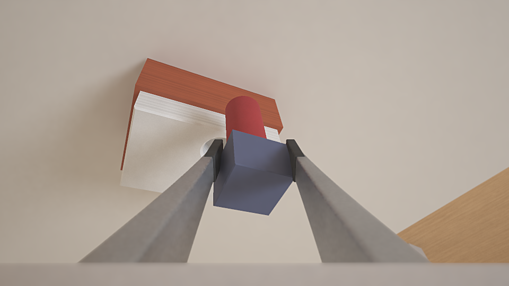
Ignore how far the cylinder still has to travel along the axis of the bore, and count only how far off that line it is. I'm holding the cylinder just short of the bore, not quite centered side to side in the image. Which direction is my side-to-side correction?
Leftward.
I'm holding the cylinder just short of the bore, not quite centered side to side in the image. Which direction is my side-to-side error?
Rightward.
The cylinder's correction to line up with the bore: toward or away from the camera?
Away
